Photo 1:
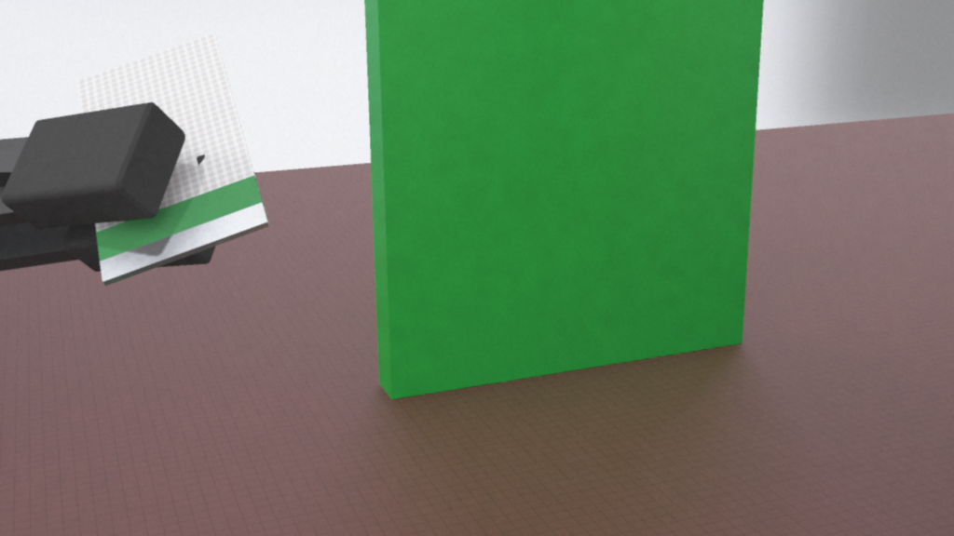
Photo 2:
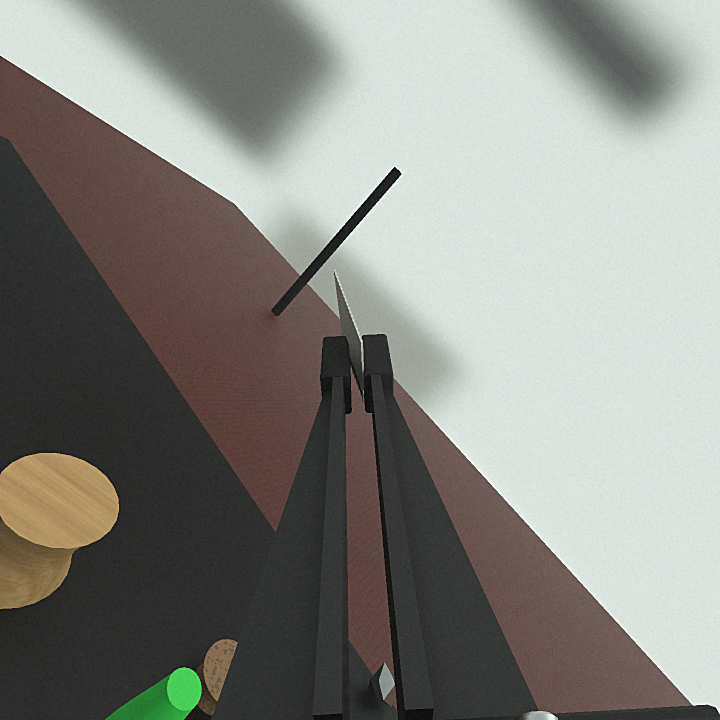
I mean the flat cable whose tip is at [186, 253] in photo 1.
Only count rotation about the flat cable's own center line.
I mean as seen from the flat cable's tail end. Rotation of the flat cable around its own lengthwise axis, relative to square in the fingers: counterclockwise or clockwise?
Counterclockwise
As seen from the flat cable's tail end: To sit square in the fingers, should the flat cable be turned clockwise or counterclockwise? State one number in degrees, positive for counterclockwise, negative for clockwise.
-16
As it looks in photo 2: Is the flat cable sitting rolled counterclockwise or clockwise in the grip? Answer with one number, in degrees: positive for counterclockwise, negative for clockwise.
16
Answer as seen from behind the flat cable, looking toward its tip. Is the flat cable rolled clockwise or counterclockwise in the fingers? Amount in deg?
16° counterclockwise
